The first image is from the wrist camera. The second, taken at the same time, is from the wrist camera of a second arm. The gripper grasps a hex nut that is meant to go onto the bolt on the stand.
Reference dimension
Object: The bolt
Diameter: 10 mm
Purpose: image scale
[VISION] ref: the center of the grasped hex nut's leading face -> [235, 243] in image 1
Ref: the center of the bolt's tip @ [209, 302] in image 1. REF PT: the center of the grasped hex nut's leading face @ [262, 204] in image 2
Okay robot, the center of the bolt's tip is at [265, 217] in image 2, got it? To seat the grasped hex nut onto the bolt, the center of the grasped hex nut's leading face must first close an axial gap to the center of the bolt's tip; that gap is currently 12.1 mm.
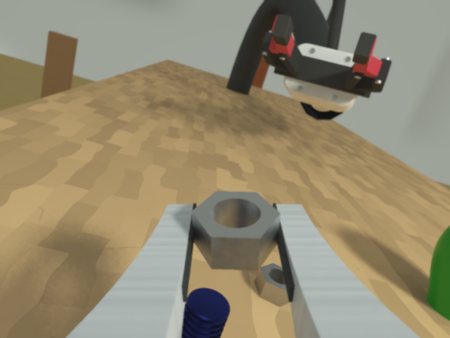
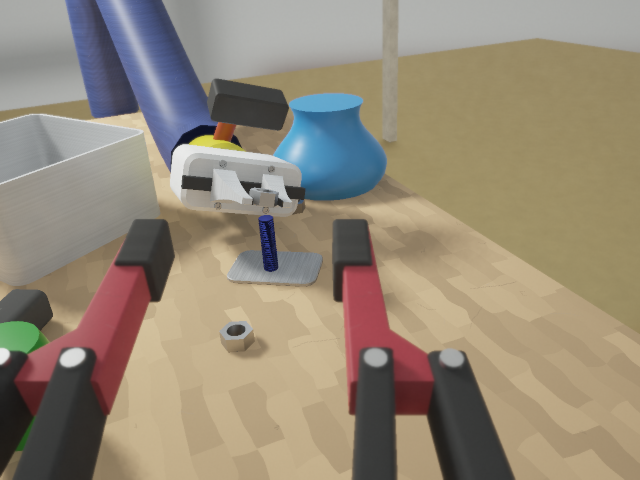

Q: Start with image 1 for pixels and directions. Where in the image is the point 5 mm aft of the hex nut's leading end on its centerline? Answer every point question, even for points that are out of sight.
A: [235, 225]
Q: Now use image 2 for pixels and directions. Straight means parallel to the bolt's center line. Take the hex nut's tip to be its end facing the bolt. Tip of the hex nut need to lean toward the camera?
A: No
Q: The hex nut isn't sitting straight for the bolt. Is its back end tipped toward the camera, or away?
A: Away
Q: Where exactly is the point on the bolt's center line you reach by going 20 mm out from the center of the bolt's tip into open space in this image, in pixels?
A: [262, 188]
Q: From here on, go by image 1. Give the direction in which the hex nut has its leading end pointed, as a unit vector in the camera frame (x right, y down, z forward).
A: [0.00, 0.88, 0.48]
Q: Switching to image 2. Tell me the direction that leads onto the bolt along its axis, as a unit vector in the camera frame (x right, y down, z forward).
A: [0.05, 0.89, 0.46]
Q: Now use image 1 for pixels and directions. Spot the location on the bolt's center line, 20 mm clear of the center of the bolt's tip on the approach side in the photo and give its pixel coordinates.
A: [237, 223]
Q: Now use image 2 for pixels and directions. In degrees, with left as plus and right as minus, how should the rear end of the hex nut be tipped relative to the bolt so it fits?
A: +14°
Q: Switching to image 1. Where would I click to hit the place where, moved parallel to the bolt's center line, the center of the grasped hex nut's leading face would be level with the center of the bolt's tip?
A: [219, 287]
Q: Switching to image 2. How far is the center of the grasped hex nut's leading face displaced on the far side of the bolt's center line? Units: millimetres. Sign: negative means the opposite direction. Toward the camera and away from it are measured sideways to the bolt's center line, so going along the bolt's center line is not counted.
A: -6
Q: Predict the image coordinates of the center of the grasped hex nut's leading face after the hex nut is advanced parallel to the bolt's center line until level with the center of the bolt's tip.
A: [264, 222]
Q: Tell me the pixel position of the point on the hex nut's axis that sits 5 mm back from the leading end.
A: [263, 196]
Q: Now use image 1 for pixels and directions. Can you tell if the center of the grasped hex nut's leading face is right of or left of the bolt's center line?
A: Right
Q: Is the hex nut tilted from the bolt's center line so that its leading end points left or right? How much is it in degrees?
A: Right, 14°
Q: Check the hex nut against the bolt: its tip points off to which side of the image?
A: Right
